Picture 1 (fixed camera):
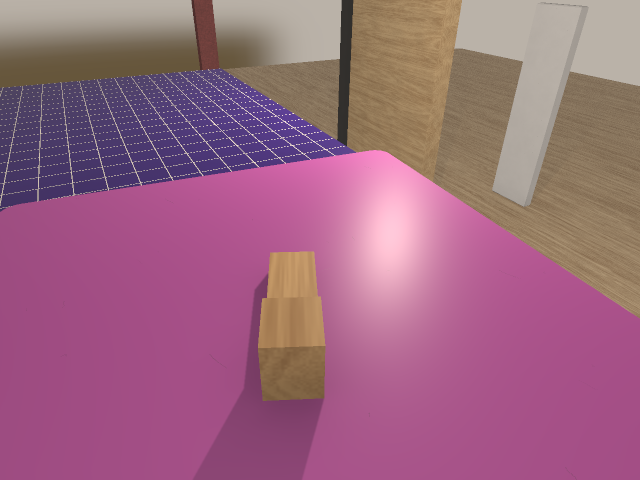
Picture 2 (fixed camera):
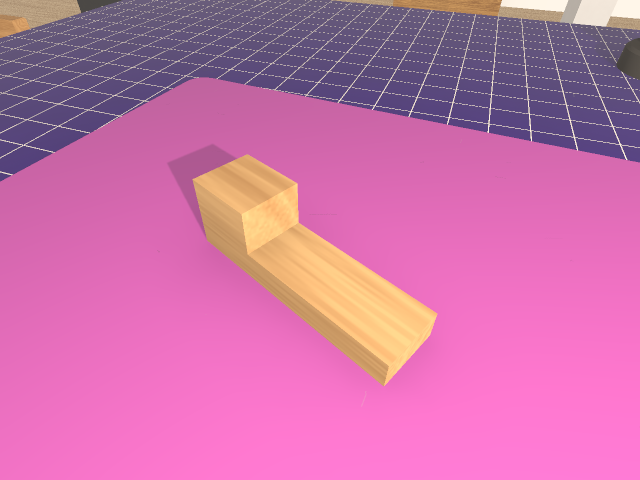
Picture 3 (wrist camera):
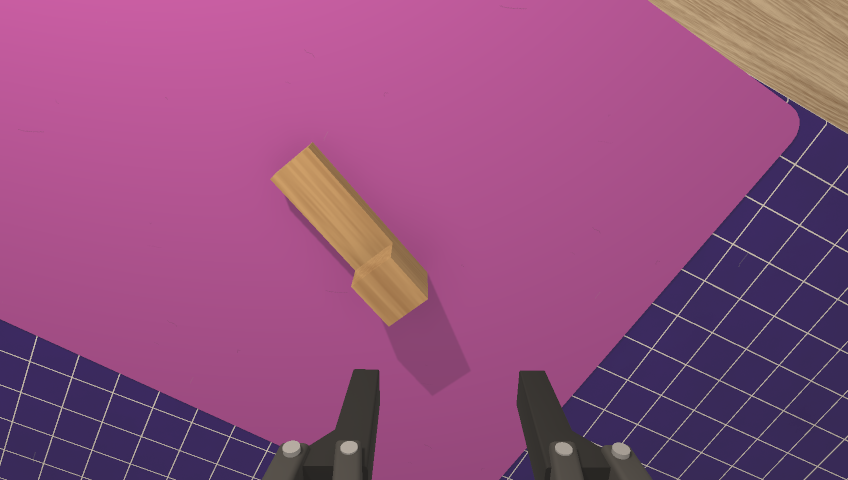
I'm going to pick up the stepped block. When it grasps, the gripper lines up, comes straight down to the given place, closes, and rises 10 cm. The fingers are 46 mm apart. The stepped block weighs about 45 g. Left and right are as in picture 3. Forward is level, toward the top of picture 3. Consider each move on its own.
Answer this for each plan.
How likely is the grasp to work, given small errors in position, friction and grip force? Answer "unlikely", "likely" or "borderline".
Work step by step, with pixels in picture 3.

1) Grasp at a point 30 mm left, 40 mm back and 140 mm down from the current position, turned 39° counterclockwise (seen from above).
Open fingertips: (356, 318) and (416, 275)
Their height above the table: 42 mm
Way in: clear.
Between the pads: nothing. They close 5 mm short of it.
Answer: unlikely

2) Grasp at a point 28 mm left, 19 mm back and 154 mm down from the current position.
Open fingertips: (352, 253) and (428, 254)
Their height above the table: 28 mm
Way in: clear.
The fingers overlap it by 9 mm from their tips.
They meet a corner or a slope.
That's too steep for friction to hold.
Answer: unlikely

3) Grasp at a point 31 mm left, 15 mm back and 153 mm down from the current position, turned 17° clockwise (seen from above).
Open fingertips: (347, 238) and (421, 259)
Their height above the table: 28 mm
Way in: clear.
The fingers overlap it by 9 mm from their tips.
They only catch its edge, so the first finger pushes it aside.
Answer: unlikely

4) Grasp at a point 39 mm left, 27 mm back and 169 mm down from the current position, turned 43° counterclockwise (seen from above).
Open fingertips: (349, 279) and (401, 234)
Their height above the table: 13 mm
Way in: clear.
The fingers overlap it by 24 mm from their tips.
Width at the pads: 31 mm
Once gripped, the pads press on it head-on.
Weight: about 45 g
Center of mass: (365, 246), 10 mm horizontally from the middle of where it's gripped
The pads can hold that.
Answer: likely

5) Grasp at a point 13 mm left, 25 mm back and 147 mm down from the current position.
Open fingertips: (377, 267) and (454, 268)
Their height above the table: 35 mm
Way in: a finger hits the stepped block at (376, 280).
Answer: unlikely

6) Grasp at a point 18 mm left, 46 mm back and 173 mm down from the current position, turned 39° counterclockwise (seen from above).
Open fingertips: (381, 299) and (436, 260)
Their height above the table: 9 mm
Way in: clear.
The fingers overlap it by 28 mm from their tips.
Width at the pads: 31 mm
Once gripped, the pads press on it head-on.
Weight: about 45 g
Center of mass: (365, 246), 38 mm horizontally from the middle of where it's gripped
The pads can hold that.
Answer: likely

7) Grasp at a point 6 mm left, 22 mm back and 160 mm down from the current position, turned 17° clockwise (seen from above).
Open fingertips: (391, 244) and (462, 265)
Their height above the table: 22 mm
Way in: a finger hits the stepped block at (385, 264).
Answer: unlikely
